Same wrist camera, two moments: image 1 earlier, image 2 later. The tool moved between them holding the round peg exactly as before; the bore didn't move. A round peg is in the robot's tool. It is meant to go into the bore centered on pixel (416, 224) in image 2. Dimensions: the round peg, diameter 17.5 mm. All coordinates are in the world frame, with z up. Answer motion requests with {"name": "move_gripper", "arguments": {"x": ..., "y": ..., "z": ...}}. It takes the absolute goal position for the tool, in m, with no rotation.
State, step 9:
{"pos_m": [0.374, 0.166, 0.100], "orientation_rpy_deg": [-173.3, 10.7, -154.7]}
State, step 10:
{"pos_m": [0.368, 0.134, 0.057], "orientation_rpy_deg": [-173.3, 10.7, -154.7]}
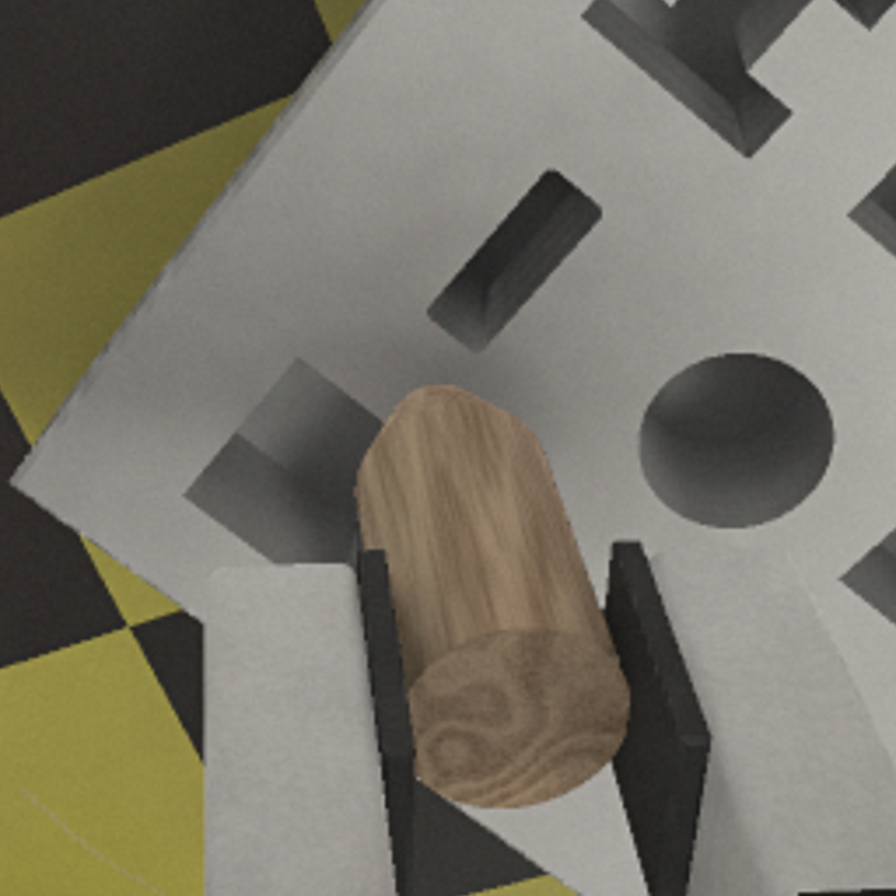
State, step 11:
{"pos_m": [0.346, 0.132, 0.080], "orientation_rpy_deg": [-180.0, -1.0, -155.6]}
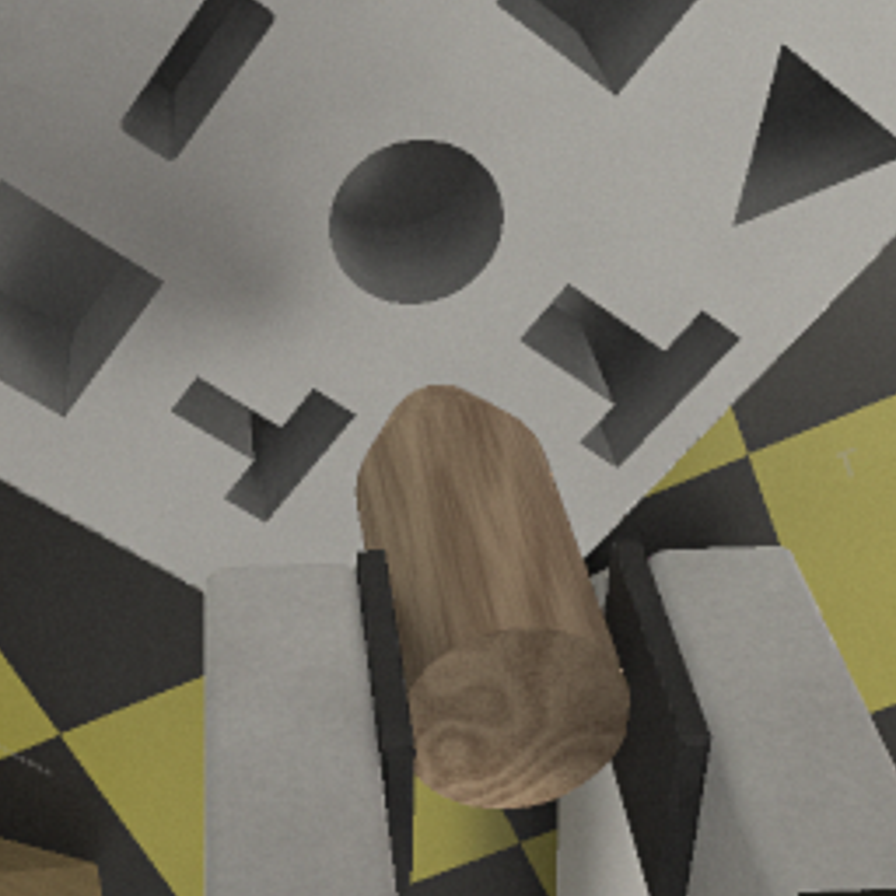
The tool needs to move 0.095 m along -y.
{"name": "move_gripper", "arguments": {"x": 0.346, "y": 0.037, "z": 0.080}}
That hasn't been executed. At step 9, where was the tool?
[0.374, 0.166, 0.100]
